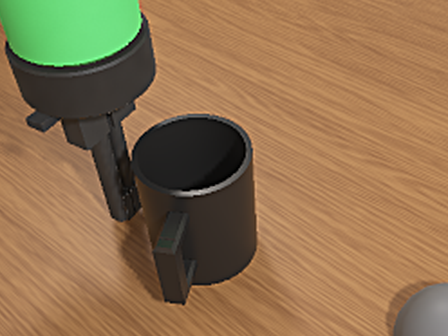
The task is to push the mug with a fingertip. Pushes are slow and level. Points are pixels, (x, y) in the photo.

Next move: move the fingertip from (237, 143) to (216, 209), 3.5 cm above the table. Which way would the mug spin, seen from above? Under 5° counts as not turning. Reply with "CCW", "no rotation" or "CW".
CW
